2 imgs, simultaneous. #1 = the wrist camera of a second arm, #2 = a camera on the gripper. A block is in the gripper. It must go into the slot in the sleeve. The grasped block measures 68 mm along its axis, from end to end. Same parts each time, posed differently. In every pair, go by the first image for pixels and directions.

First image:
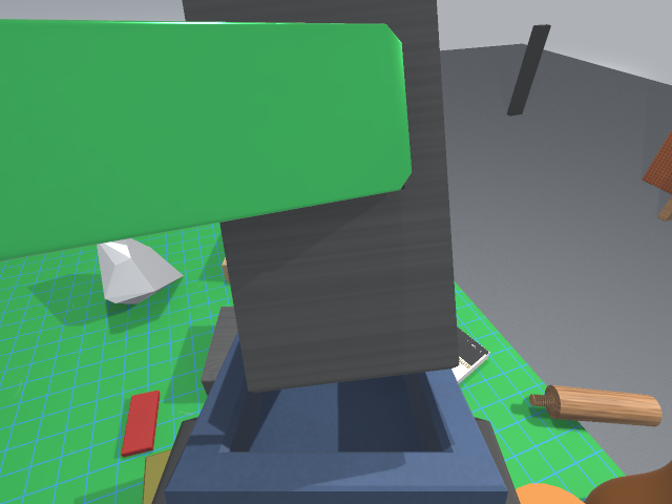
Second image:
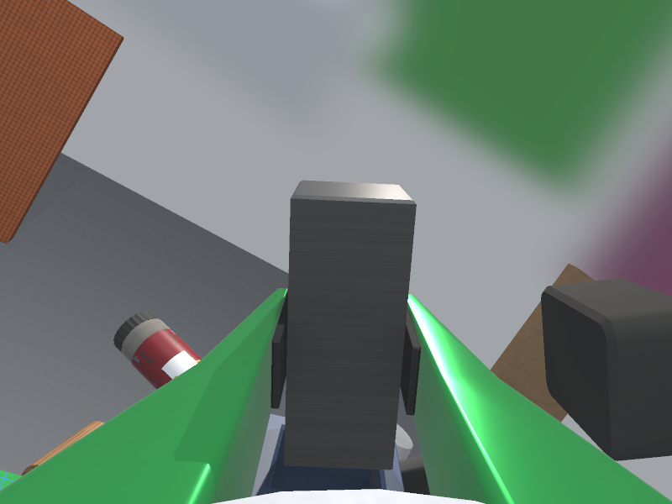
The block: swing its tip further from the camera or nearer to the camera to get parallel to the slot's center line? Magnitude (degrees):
10 degrees further
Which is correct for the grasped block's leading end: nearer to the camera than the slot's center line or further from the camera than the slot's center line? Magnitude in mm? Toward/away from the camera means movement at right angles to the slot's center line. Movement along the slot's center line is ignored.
1 mm nearer
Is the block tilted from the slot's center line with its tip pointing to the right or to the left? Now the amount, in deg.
7 degrees right
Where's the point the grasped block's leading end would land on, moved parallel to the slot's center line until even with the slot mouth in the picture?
(347, 378)
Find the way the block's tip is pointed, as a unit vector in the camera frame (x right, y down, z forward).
[0.11, 0.98, 0.17]

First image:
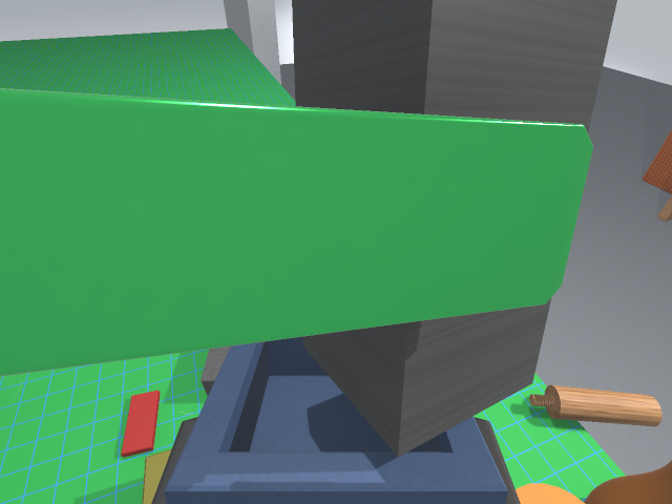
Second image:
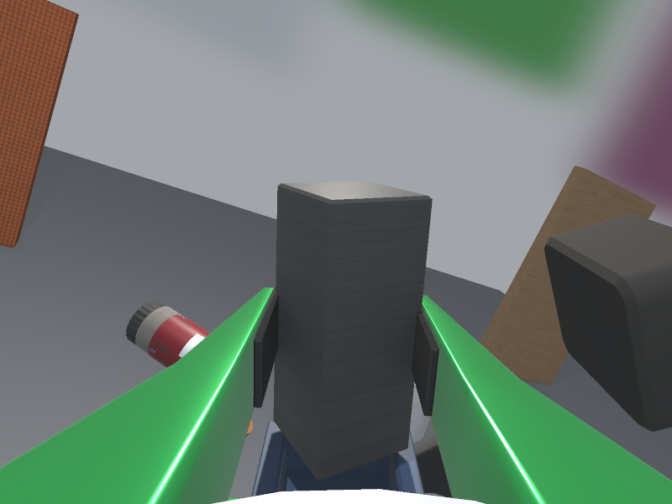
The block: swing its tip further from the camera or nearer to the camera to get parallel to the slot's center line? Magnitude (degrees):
0 degrees
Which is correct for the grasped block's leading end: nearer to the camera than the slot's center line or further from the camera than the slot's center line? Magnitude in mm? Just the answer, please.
2 mm further
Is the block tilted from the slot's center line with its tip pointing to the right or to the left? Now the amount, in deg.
0 degrees
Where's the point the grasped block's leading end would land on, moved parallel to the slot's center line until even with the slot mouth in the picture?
(408, 374)
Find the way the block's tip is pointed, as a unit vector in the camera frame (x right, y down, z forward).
[0.00, 0.94, 0.34]

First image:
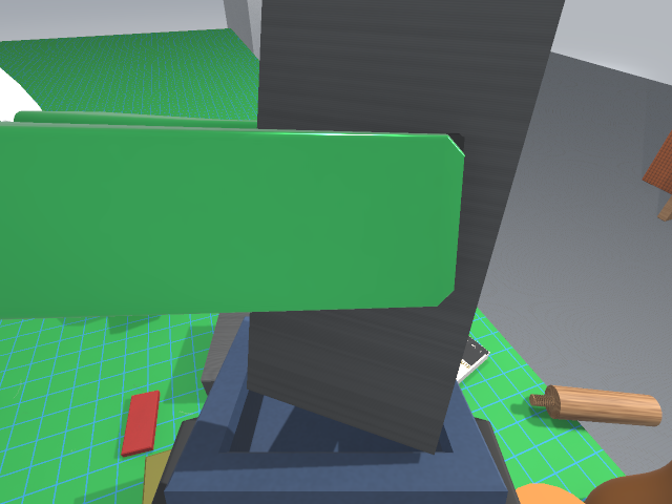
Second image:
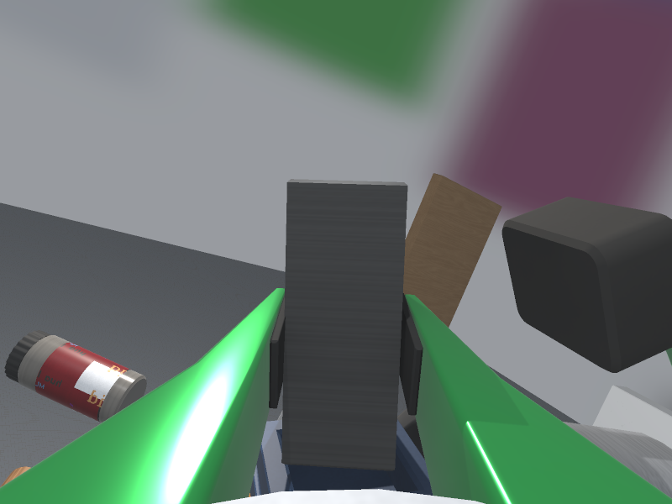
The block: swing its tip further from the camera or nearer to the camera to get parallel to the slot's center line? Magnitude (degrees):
1 degree nearer
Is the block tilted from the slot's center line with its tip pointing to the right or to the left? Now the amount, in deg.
7 degrees left
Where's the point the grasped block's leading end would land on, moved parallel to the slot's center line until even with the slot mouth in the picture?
(358, 375)
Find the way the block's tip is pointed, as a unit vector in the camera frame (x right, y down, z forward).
[-0.12, 0.93, 0.35]

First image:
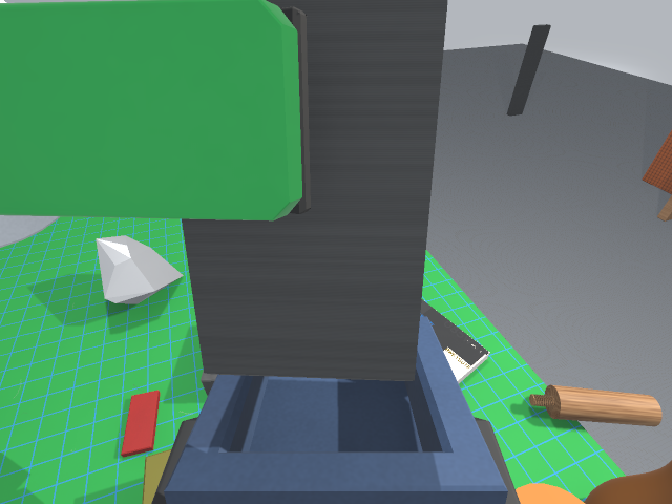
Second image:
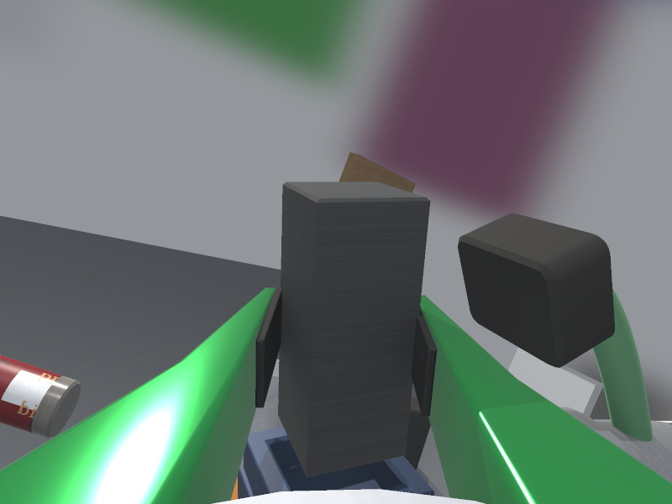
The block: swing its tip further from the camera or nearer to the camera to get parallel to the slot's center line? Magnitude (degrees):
0 degrees
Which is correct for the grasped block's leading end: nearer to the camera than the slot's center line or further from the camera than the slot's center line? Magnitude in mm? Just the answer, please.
0 mm
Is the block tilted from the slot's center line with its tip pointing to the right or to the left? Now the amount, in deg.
0 degrees
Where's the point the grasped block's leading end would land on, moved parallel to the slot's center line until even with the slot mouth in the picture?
(319, 375)
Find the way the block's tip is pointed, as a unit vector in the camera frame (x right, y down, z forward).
[0.00, 0.94, 0.34]

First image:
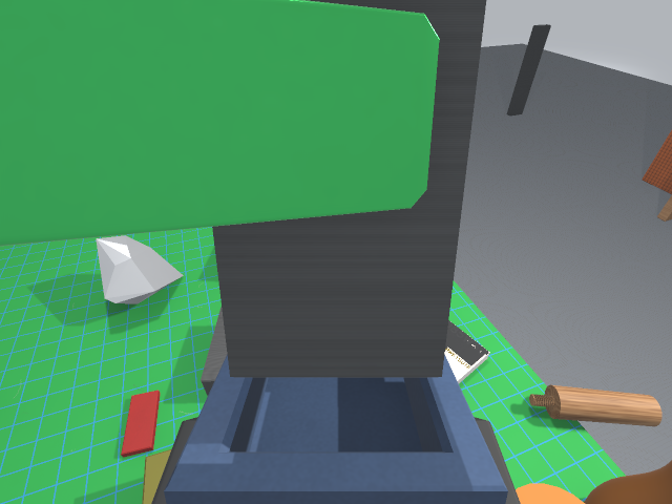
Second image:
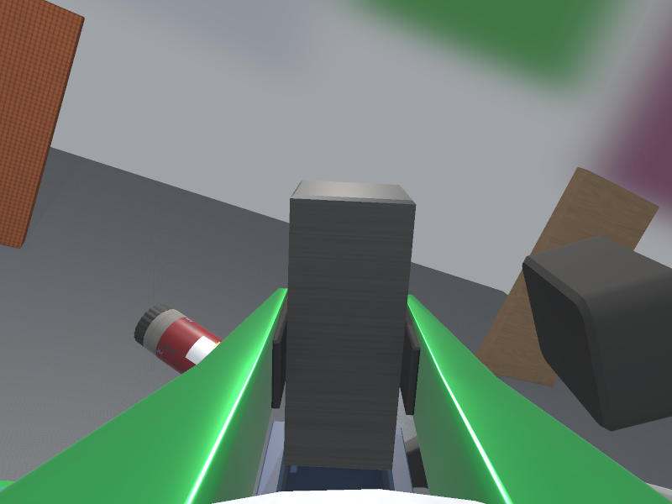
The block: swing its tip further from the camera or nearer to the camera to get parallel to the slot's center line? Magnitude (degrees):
0 degrees
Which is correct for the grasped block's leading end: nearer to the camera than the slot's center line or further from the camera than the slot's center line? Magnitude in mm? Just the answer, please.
0 mm
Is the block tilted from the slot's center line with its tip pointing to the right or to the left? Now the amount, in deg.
0 degrees
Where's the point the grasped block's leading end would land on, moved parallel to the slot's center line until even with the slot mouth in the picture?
(336, 375)
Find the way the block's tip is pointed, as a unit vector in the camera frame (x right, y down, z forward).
[0.00, 0.94, 0.34]

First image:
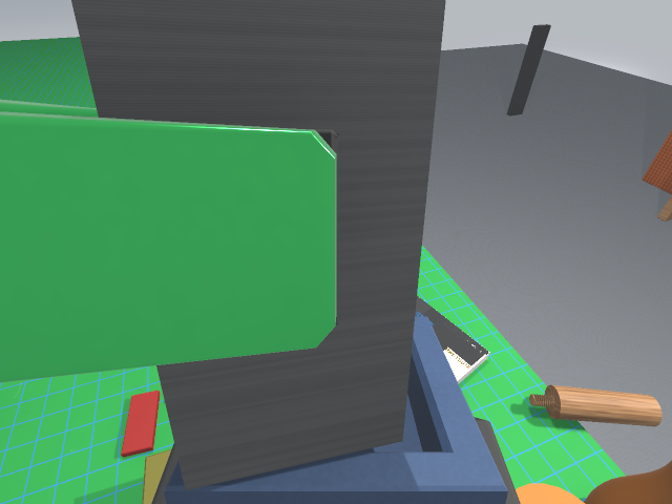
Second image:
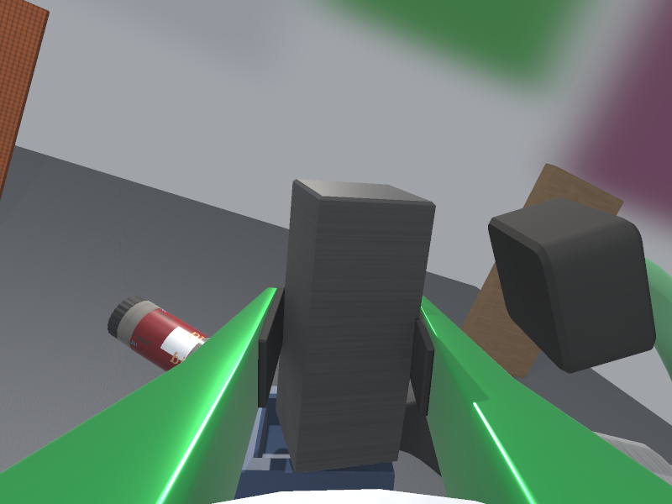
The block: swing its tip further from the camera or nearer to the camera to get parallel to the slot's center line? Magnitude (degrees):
3 degrees nearer
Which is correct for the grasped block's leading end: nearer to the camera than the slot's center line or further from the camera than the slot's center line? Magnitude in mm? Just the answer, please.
5 mm nearer
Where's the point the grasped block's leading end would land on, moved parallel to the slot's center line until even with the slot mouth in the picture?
(287, 397)
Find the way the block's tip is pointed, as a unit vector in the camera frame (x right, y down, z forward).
[0.00, 0.92, 0.39]
